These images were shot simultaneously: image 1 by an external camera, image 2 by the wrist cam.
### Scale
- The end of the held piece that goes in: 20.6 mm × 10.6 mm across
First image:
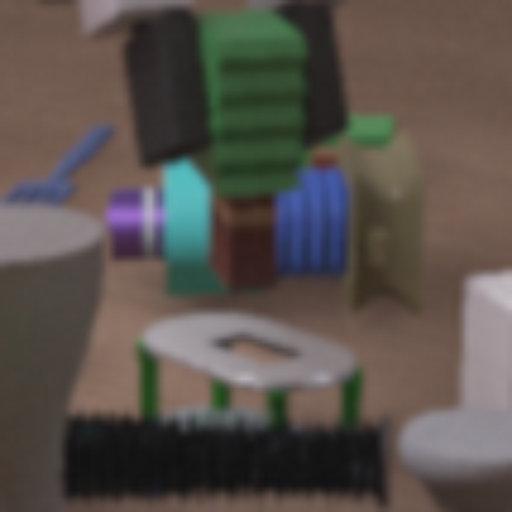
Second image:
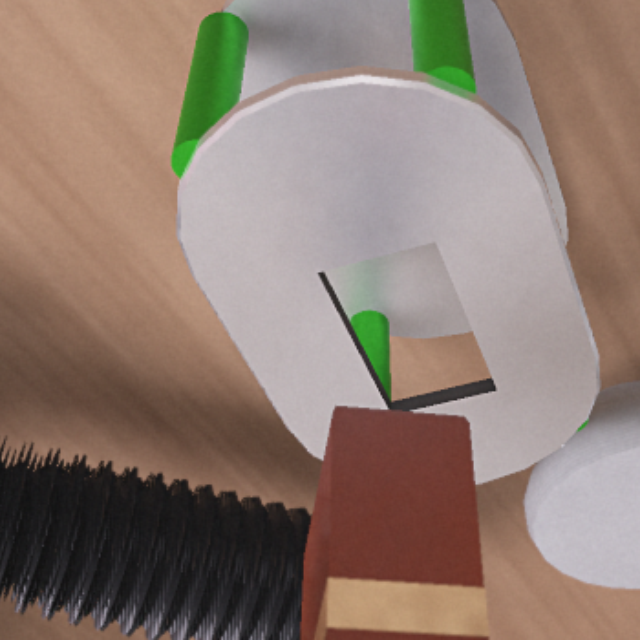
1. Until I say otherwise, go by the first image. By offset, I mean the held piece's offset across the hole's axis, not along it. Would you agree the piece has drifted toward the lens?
Yes
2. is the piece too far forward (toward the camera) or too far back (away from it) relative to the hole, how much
too far forward, 1.3 mm
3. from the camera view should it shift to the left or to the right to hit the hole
to the right
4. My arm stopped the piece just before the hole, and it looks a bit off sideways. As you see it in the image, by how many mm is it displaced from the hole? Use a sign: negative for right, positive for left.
+2.9 mm
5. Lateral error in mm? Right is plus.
-2.9 mm
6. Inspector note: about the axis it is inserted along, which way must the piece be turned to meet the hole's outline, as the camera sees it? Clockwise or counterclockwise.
counterclockwise
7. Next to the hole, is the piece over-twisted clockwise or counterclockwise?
clockwise
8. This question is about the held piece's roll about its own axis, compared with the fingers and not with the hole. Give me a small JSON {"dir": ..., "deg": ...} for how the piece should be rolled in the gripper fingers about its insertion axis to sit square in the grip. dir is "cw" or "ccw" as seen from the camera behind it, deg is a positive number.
{"dir": "ccw", "deg": 10}
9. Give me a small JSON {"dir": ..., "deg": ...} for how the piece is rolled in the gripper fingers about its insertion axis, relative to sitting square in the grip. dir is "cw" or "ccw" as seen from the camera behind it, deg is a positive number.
{"dir": "cw", "deg": 10}
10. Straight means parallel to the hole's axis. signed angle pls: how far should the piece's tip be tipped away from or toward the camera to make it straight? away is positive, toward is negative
-2°
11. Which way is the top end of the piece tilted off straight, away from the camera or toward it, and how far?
Toward the camera, 2 degrees
